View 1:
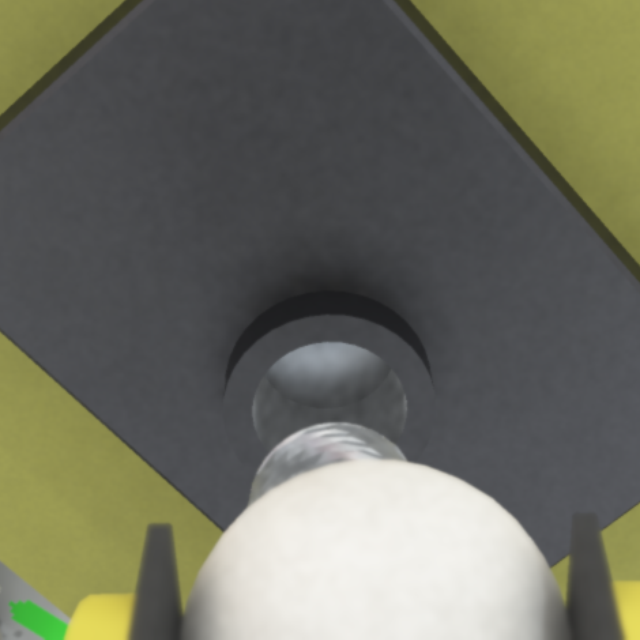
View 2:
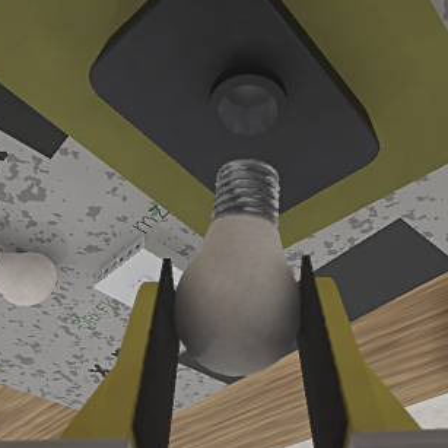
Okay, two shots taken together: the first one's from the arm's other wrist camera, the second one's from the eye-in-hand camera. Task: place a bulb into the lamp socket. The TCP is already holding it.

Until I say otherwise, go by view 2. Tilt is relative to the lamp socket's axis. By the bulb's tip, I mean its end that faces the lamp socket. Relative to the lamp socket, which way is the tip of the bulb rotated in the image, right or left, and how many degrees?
Right, 4 degrees

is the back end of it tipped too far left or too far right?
left

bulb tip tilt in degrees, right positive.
4

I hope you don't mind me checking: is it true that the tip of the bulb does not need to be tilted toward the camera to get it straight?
Yes

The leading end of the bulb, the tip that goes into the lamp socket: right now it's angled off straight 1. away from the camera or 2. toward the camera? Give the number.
2

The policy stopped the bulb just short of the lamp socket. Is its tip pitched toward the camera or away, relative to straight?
Its tip is pitched toward the camera.

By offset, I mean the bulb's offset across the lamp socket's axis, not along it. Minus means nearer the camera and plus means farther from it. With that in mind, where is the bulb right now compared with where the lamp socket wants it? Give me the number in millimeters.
+3.6 mm

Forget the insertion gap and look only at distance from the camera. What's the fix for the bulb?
Move it toward the camera.
